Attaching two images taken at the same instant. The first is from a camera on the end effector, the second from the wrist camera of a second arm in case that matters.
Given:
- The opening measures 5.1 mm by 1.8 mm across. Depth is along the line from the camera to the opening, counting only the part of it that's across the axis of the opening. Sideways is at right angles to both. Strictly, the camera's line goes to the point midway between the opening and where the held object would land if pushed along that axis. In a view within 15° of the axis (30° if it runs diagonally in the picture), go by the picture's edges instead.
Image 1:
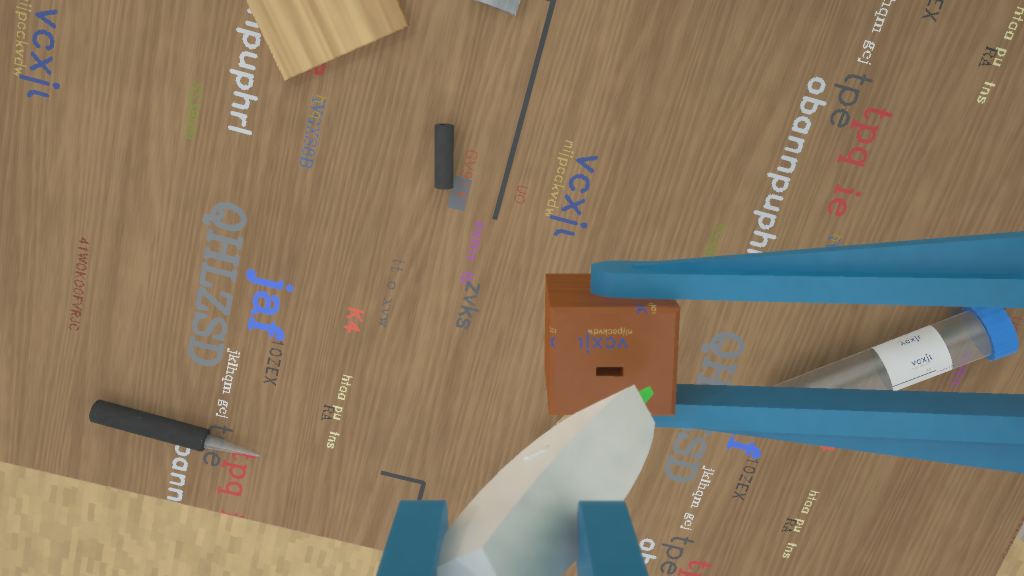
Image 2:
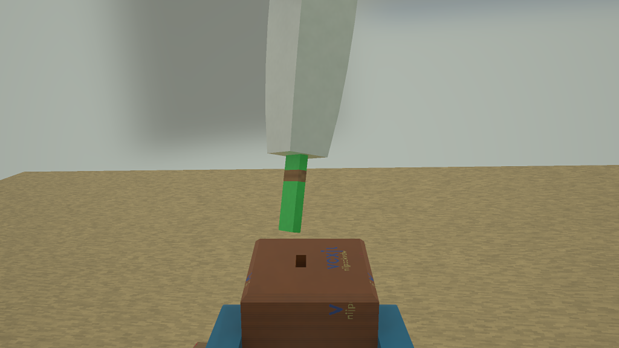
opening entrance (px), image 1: (609, 371)
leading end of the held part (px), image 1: (640, 394)
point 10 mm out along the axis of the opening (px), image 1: (615, 390)
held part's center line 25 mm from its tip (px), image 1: (605, 434)
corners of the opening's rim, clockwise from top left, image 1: (596, 366), (623, 366), (623, 376), (596, 376)
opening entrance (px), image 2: (300, 260)
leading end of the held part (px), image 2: (289, 231)
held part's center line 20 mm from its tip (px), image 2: (301, 110)
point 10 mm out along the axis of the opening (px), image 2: (300, 206)
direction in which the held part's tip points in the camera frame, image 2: [-0.10, 0.99, -0.08]
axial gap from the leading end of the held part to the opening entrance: 0.7 cm
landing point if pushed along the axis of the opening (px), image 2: (289, 273)
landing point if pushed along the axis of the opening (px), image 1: (634, 380)
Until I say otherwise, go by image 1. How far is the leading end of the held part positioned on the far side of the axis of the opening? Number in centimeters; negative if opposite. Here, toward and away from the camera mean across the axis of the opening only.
0.3
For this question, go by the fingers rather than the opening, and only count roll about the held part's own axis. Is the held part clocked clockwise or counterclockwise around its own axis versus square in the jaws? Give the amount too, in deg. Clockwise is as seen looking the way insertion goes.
30° counterclockwise
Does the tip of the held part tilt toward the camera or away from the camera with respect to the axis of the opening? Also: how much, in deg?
13° away
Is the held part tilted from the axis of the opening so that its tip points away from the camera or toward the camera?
away
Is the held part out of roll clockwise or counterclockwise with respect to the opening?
counterclockwise
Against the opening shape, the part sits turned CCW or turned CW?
CCW
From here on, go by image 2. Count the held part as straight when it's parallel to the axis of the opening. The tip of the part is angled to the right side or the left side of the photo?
It is angled to the left side.
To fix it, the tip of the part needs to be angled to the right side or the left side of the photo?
It needs to be angled to the right side.
